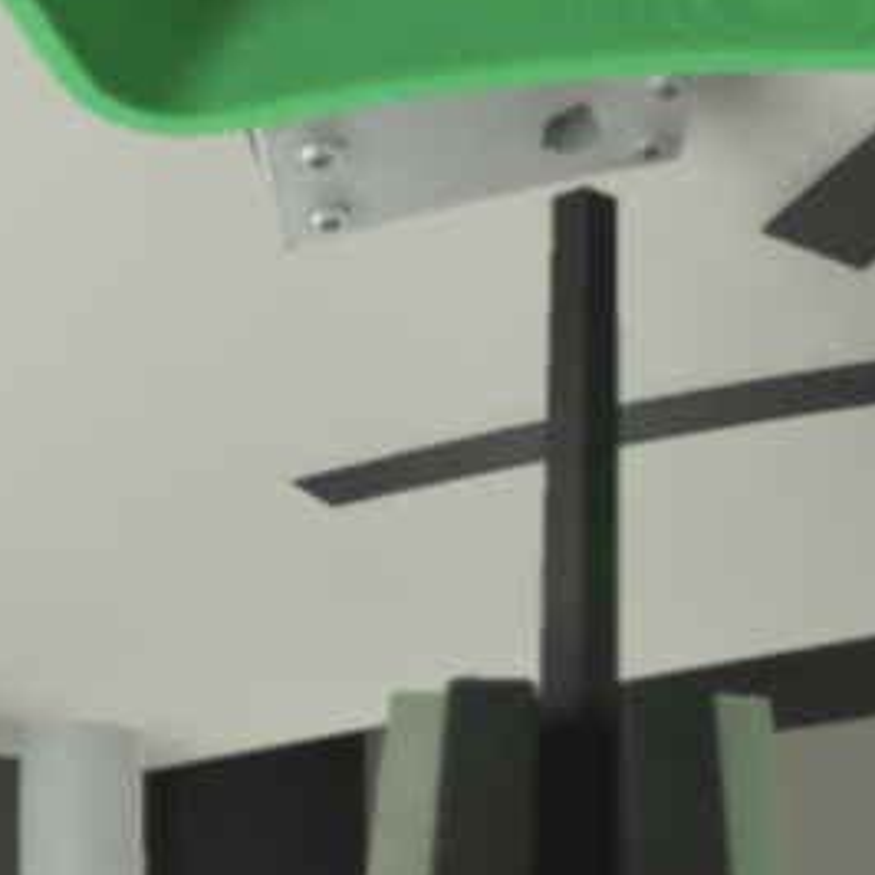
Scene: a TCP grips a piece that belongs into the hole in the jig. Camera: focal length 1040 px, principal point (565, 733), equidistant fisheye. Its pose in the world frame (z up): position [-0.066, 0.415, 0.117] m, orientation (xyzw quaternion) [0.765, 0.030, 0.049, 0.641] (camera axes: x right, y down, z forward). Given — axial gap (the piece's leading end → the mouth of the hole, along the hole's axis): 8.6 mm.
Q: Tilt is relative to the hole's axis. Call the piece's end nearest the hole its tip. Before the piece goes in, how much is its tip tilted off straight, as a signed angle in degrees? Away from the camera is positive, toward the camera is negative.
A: +10°
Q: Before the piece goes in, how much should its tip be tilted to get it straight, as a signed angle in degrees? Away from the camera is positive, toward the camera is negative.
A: -10°
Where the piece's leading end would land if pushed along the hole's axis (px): (559, 155)
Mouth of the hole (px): (576, 128)
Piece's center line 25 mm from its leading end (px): (582, 379)
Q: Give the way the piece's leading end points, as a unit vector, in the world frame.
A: [0.05, -0.01, -1.00]
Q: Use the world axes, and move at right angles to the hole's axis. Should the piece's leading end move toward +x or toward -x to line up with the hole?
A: +x
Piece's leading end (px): (584, 205)
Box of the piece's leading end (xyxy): [556, 185, 612, 223]
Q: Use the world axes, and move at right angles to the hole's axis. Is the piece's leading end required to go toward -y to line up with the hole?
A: No
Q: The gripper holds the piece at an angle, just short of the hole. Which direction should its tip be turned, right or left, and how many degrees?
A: Left, 20 degrees
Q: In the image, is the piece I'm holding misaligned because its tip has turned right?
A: Yes
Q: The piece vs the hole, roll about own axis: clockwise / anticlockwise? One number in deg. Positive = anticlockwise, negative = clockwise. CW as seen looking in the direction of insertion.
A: 5
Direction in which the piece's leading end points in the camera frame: [0.02, -0.98, 0.19]
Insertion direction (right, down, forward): [-0.35, -0.93, 0.13]
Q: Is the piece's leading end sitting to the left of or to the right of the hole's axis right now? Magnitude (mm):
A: 3.3 mm left
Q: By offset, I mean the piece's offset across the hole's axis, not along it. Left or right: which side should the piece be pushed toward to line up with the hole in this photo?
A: right
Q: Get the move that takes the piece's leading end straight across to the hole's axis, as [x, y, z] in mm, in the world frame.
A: [1.6, 4.4, -0.5]
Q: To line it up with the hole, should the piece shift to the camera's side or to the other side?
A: the camera's side
